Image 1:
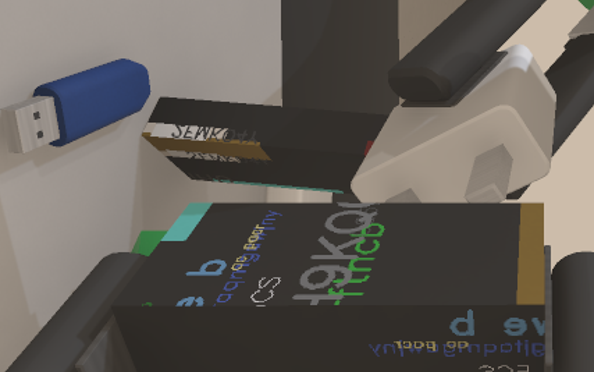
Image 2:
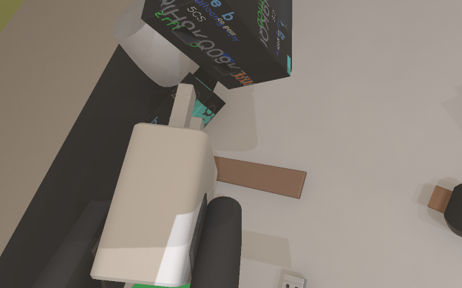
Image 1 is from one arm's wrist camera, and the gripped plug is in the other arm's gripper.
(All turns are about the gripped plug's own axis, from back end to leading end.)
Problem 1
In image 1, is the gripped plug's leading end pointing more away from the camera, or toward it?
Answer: toward
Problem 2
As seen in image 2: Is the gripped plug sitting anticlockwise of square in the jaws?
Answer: no
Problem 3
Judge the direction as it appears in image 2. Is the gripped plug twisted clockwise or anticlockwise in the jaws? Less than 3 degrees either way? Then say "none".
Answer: none
